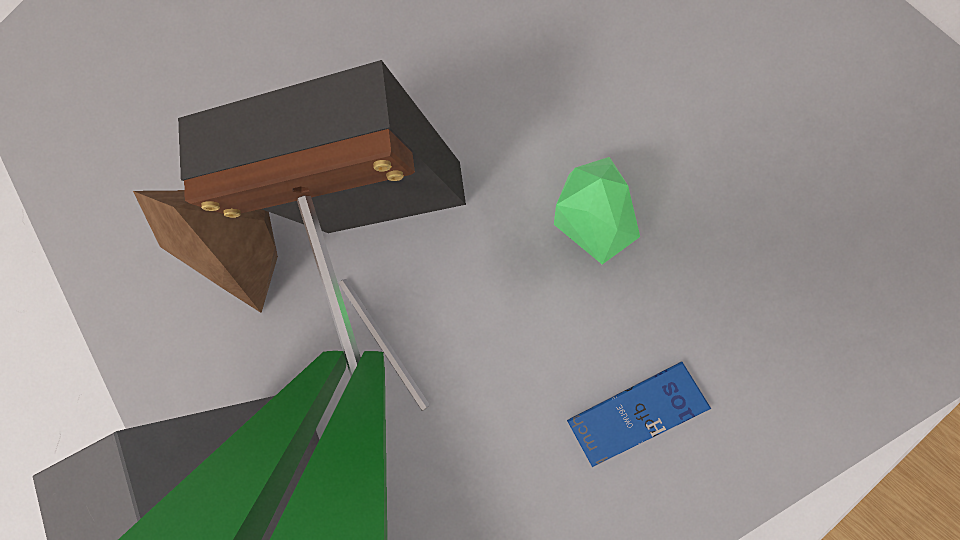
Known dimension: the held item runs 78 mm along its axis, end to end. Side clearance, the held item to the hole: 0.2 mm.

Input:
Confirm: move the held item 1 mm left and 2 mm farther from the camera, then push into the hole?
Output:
Not yet. That move goes the wrong way. Swing the held item's rear end 11 deg left, pivoting on its tip. Twist it 12 deg counterclockwise, as seen from its rear end. Shift the held item 1 mm left and 2 mm closer to the camera. Then push it straight in.
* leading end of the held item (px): [303, 197]
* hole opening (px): [301, 189]
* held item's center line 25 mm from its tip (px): [324, 264]
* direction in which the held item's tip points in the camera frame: [-0.32, -0.94, 0.10]
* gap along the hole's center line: 2 mm
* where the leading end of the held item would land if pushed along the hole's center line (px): [303, 192]
